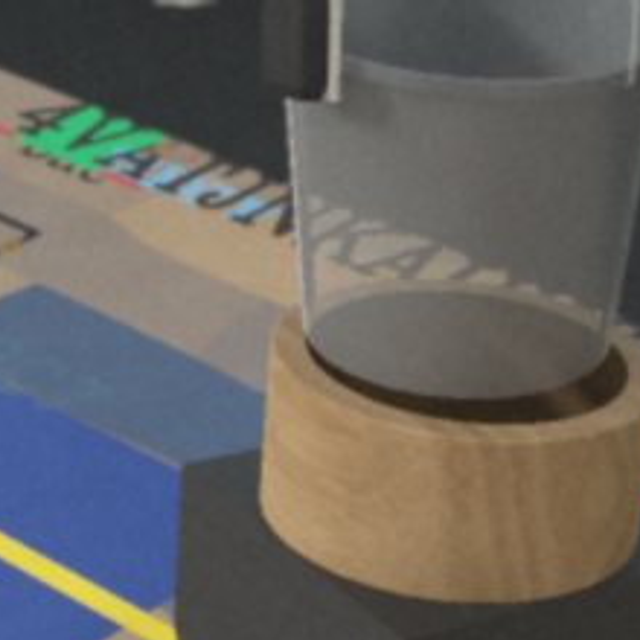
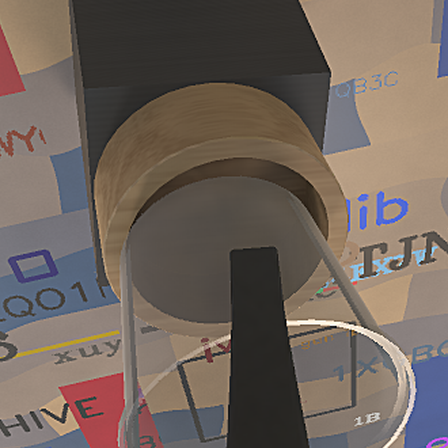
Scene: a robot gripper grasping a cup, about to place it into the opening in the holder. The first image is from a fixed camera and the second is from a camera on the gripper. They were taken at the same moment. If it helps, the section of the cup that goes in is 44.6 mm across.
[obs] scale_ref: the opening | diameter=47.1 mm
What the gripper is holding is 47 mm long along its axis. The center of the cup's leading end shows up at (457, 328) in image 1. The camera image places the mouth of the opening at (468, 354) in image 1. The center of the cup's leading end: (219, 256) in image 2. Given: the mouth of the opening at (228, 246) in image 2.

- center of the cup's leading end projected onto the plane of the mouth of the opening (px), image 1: (455, 346)
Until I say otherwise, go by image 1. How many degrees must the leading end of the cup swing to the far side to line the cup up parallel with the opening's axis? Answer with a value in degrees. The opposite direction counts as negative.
-3
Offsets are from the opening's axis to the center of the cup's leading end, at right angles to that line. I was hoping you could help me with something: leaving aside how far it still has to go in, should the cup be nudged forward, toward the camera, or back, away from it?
forward
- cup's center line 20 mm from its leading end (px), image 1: (465, 198)
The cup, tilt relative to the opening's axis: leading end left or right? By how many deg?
3 degrees right
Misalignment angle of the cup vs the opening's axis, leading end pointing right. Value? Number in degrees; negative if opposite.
+3
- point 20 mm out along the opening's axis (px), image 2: (248, 304)
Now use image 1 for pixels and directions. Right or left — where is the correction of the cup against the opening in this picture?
Right
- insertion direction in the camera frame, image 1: [-0.13, 0.85, 0.51]
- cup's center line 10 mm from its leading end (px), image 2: (228, 287)
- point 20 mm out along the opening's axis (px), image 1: (483, 223)
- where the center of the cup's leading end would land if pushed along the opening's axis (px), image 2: (216, 248)
